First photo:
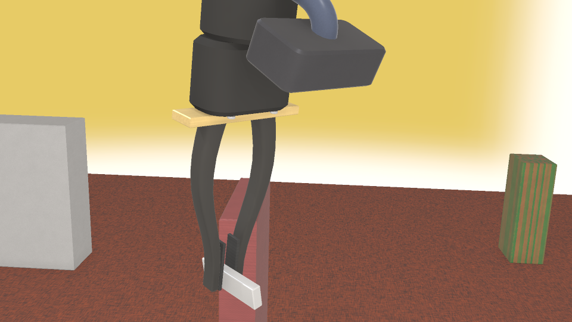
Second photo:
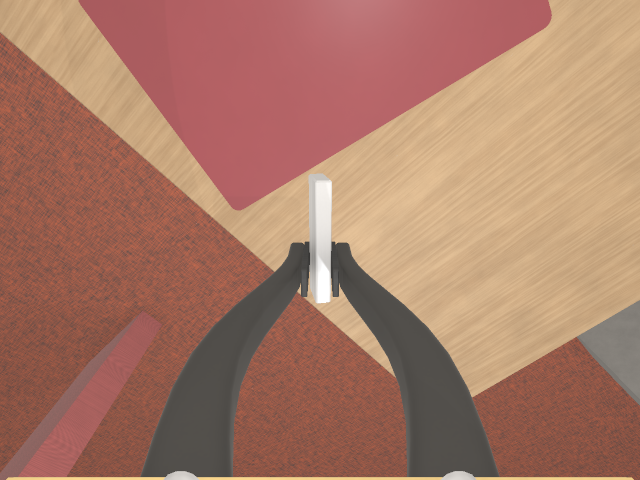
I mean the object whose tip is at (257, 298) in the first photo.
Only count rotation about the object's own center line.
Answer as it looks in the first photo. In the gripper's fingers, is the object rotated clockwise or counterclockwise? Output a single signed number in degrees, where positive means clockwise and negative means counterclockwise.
-11.9
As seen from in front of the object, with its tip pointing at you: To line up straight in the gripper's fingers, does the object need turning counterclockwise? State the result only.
No
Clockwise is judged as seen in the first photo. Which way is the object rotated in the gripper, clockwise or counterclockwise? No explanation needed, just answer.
Counterclockwise
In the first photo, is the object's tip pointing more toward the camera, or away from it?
Toward
